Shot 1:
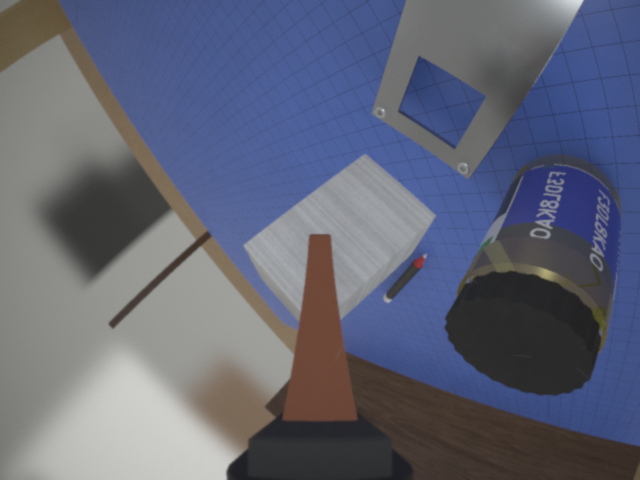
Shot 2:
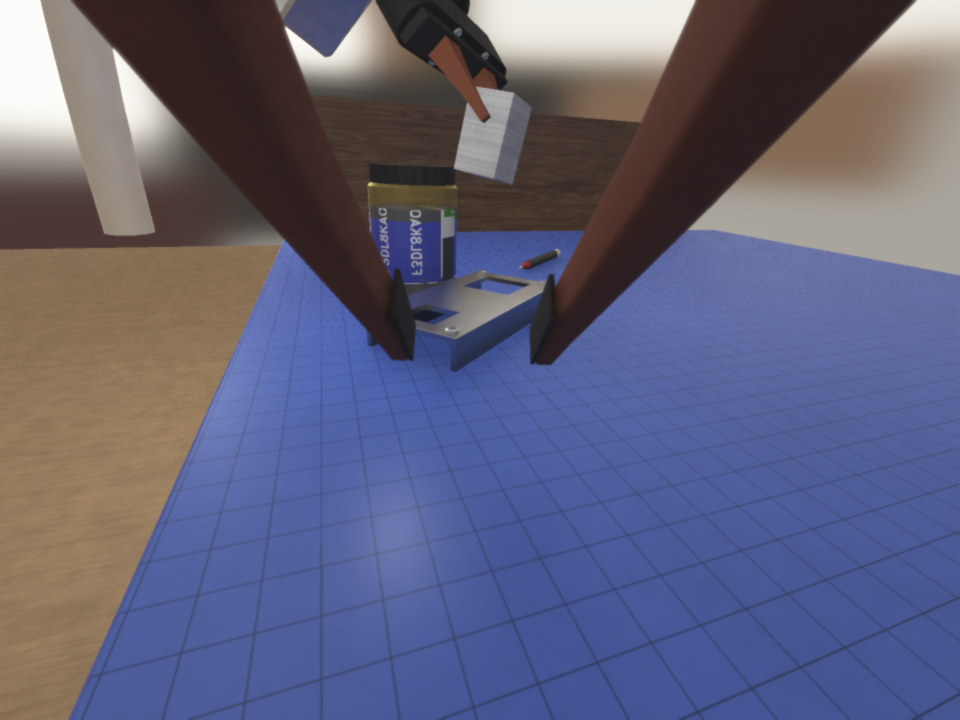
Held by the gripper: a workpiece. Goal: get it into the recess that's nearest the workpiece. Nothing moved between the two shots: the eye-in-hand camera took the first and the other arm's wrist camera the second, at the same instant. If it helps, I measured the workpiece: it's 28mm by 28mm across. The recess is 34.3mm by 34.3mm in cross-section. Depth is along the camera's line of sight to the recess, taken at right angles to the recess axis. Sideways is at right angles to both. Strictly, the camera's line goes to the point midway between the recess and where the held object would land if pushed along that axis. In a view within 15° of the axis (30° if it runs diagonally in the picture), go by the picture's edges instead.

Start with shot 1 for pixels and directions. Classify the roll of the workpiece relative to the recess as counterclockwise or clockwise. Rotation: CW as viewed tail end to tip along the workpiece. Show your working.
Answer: Across its tip, its midline runs from (360, 179) to (422, 236)
Matched to the recess, that would run from (360, 179) to (422, 237)
So it's rolled about 2° counterclockwise
So: counterclockwise

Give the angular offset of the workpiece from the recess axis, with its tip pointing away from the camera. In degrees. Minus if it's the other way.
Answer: -10

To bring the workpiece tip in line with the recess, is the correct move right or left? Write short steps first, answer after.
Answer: Tip at (390, 207), recess at (438, 104)
Gap along the axis ≈ 66.6 mm
Pushed straight in, it lands at (463, 121)
Its miss has a component of 30.3 px right
Scale that way ≈ 2.21 px/mm
Offset = 30.3 / 2.21 = 13.7 mm
So: left

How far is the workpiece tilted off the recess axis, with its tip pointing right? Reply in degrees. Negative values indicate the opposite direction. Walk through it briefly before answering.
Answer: Tip at (390, 207)
30 mm back along its center line: (321, 266)
If it were straight, that would be at (334, 271)
The difference has a component of 11.8 px left
At about 3.5 px/mm, that's 11.8 / 3.5 = 3.4 mm
Its tail end leans asin(3.4 / 30) = 7° that way, so its tip points right
So: 7
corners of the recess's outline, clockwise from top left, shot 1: (418, 55), (486, 96), (454, 149), (397, 111)
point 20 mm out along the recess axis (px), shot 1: (419, 121)
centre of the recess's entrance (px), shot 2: (497, 285)
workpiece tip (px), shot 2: (483, 176)
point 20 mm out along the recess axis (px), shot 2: (498, 255)
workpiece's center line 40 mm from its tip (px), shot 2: (500, 105)
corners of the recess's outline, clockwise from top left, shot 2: (462, 286), (487, 276), (530, 284), (508, 295)
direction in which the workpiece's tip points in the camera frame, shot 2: [-0.24, 0.90, 0.36]
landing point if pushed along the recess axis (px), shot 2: (479, 281)

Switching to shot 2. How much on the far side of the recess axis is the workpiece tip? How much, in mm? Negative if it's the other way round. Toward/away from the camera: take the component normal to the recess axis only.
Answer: 7.3

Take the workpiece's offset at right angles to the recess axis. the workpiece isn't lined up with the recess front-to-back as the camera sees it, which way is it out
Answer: back, away from the camera

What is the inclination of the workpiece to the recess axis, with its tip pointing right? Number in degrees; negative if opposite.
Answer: -11

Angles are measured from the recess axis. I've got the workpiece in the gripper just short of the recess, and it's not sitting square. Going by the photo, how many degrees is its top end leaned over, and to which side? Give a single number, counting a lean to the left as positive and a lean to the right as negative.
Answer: -11°
